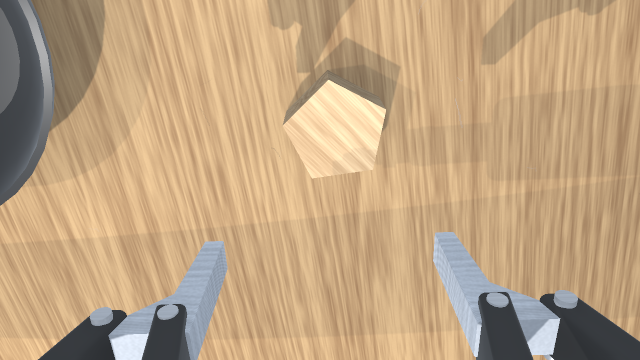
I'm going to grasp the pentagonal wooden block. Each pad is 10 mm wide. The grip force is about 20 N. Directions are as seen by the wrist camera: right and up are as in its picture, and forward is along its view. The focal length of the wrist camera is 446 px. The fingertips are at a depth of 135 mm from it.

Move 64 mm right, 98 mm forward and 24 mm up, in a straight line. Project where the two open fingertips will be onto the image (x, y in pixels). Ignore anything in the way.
[387, 177] and [508, 172]

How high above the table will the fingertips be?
-17 mm

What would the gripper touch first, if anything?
The table

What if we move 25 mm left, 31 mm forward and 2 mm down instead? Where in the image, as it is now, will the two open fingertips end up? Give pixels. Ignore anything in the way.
[177, 245] and [346, 239]

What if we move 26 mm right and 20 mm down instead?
[312, 320] and [521, 312]

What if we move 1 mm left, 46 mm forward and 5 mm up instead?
[247, 222] and [402, 216]

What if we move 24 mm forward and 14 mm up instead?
[239, 204] and [416, 197]

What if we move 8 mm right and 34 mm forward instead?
[265, 240] and [431, 233]

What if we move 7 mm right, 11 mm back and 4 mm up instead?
[243, 247] and [470, 238]
